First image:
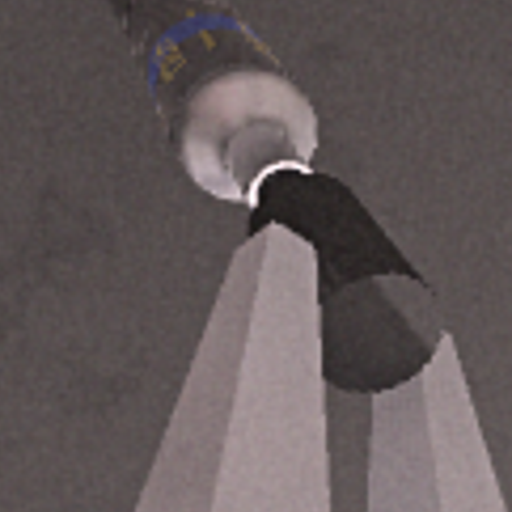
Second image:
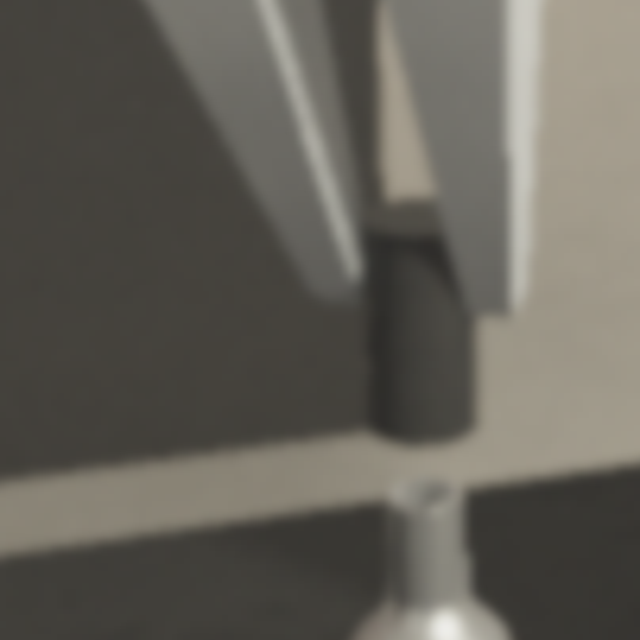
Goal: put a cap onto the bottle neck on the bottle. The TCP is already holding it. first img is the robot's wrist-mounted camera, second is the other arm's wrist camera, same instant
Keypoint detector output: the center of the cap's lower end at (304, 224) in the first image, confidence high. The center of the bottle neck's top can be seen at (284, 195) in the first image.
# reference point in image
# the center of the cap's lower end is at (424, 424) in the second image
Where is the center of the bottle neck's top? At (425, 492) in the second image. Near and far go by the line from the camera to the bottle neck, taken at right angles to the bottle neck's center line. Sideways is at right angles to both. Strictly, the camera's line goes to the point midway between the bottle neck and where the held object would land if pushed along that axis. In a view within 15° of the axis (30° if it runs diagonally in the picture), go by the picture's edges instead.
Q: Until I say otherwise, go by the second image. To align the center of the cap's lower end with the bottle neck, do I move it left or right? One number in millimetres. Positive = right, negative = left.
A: 0
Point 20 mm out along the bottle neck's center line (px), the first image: (322, 253)
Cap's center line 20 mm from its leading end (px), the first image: (347, 290)
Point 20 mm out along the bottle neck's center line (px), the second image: (422, 364)
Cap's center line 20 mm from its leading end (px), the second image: (420, 293)
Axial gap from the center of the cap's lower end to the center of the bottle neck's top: 11 mm
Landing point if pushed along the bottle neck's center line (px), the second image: (425, 492)
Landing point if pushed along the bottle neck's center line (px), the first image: (285, 194)
